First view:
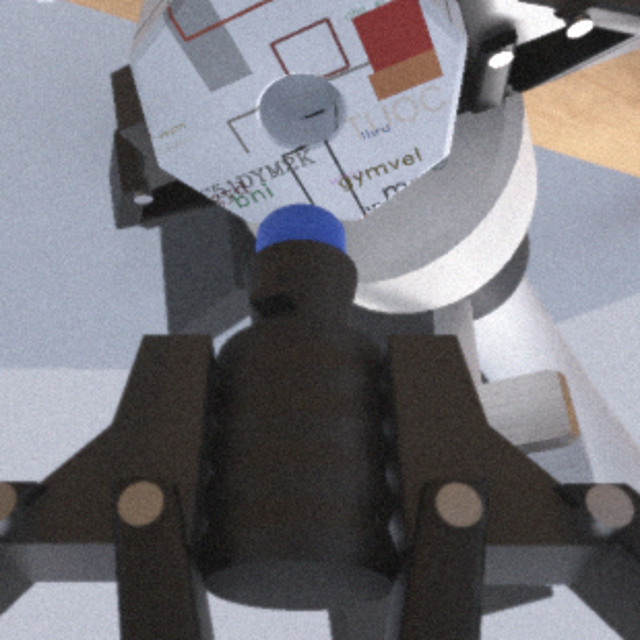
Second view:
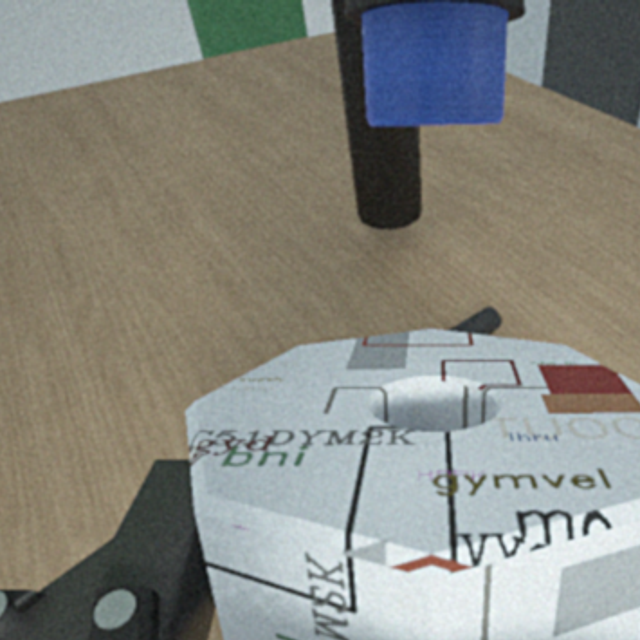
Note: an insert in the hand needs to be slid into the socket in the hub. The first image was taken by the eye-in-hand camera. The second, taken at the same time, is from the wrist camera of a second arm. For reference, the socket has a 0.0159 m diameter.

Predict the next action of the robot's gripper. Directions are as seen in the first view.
It's lined up and straight, so push it straight in.
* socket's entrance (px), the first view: [301, 113]
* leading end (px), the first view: [301, 234]
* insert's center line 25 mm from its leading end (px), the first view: [299, 368]
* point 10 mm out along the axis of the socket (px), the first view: [301, 148]
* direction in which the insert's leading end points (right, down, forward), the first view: [0.02, -0.81, 0.58]
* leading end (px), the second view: [435, 124]
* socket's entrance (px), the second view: [434, 401]
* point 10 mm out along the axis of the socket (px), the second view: [435, 324]
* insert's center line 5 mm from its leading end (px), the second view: [435, 67]
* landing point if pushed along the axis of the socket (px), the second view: [434, 400]
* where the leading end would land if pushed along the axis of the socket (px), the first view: [300, 112]
